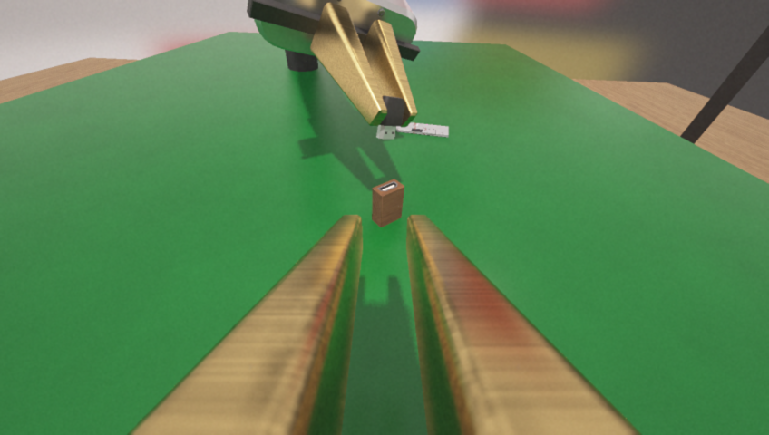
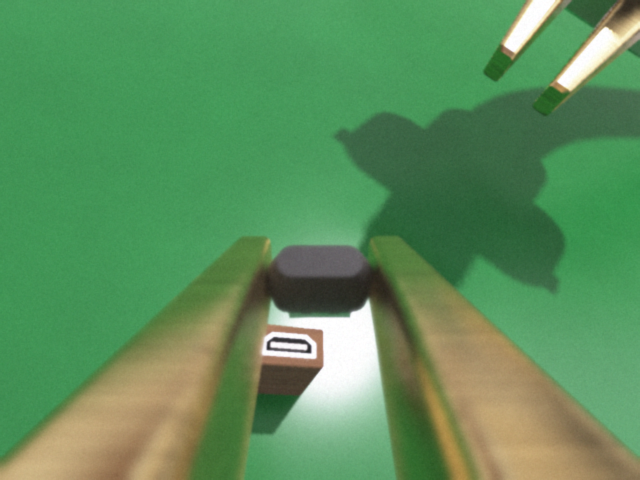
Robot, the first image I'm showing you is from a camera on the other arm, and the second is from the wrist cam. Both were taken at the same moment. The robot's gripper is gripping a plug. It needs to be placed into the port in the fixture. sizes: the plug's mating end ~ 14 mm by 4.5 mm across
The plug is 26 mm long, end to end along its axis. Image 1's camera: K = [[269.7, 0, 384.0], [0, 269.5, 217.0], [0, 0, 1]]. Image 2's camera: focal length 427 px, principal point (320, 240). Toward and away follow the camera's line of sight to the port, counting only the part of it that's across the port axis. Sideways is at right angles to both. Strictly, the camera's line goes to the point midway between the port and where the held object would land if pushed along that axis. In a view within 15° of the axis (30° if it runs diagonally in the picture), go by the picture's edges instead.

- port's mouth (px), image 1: (388, 186)
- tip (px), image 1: (386, 138)
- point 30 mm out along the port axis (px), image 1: (390, 150)
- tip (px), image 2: (319, 309)
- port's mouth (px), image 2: (289, 345)
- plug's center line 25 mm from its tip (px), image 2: (319, 263)
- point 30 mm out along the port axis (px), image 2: (312, 302)
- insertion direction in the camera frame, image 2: [-0.25, 0.55, 0.80]
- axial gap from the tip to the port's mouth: 37 mm
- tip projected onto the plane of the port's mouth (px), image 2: (289, 361)
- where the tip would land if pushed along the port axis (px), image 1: (384, 183)

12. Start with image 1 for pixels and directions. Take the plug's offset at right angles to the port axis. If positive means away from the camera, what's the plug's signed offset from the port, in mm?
+4 mm

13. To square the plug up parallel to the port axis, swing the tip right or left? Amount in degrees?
right, 7 degrees

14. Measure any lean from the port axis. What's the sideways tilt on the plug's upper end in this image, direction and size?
Right, 7°

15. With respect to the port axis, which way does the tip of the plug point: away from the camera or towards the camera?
towards

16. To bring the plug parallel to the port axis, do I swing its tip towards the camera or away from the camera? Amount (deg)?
away, 14 degrees

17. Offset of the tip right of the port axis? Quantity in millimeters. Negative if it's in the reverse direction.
-3

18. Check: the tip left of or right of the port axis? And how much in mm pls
left, 3 mm
